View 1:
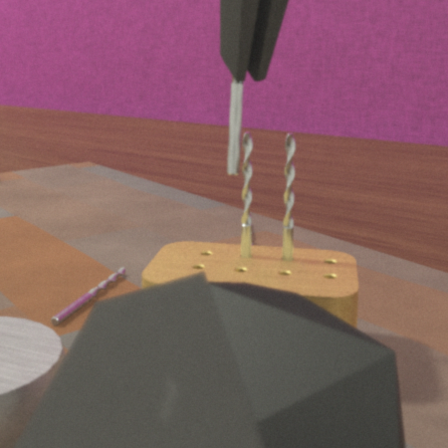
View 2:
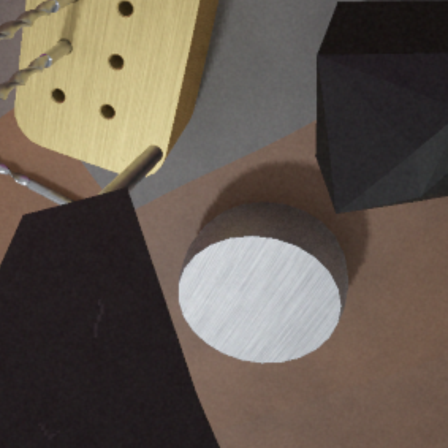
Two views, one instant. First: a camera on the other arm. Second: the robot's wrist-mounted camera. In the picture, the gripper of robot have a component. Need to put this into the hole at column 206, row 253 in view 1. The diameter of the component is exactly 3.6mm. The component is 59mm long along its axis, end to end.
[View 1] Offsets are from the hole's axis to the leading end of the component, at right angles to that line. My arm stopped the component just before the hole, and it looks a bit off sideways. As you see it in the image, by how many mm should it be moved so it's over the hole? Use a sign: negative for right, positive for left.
+8.6 mm
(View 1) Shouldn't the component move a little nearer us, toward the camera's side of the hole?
No
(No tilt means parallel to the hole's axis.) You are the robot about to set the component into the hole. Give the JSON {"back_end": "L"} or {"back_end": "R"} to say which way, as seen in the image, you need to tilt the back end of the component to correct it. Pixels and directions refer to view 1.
{"back_end": "L"}
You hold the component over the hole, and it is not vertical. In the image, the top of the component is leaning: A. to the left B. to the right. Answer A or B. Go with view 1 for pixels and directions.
B
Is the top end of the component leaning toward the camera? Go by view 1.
No
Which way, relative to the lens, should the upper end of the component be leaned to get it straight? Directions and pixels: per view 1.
Toward the lens
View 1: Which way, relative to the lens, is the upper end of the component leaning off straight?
Away from the lens
